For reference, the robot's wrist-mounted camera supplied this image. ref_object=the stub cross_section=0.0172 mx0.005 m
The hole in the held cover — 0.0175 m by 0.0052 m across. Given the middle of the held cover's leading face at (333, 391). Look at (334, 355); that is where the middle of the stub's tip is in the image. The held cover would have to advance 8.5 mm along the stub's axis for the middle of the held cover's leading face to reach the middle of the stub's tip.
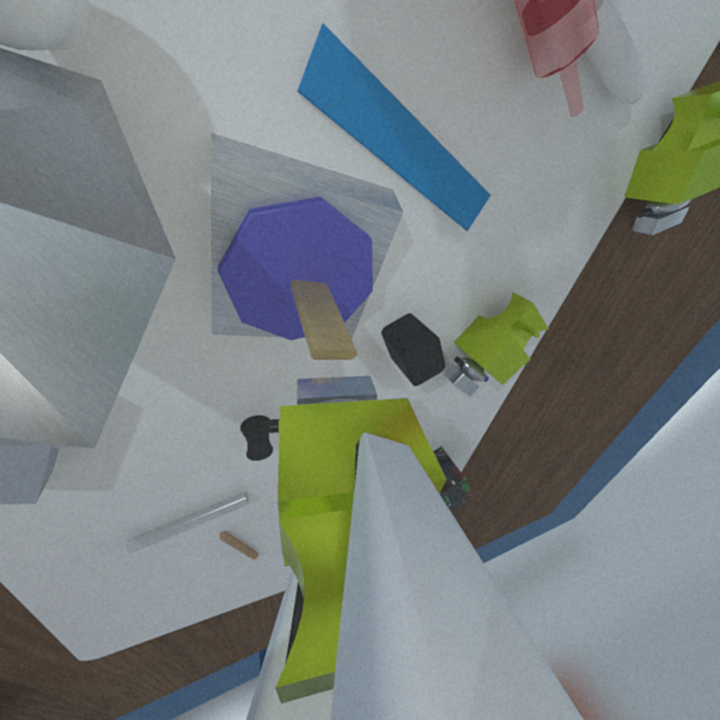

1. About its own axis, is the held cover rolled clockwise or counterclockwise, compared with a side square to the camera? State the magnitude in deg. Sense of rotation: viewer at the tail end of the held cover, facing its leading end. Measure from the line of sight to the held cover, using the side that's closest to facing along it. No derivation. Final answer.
clockwise, 11°
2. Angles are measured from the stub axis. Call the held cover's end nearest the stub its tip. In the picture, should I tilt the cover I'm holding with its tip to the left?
Yes
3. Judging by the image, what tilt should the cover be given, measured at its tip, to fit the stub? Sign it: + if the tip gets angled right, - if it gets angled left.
-5°
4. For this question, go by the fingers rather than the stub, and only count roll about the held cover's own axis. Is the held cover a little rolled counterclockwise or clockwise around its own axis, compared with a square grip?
counterclockwise
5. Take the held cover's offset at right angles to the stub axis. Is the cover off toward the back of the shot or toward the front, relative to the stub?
Toward the back
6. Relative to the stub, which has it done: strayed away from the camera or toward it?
away
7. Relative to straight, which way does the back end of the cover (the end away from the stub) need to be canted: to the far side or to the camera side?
Far side
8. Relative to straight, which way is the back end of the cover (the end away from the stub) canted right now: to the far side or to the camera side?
Camera side
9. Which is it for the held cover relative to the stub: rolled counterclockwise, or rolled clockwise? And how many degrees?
counterclockwise, 10°
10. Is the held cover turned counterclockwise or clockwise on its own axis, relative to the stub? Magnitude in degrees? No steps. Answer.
counterclockwise, 10°
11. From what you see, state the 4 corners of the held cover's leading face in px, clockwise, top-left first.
(296, 378), (371, 374), (366, 402), (296, 407)
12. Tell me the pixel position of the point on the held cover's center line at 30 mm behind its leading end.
(347, 465)
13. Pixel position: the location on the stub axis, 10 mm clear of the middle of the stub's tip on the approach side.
(342, 376)
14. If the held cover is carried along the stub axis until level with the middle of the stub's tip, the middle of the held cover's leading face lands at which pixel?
(327, 373)
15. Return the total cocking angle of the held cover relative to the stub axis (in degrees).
13°
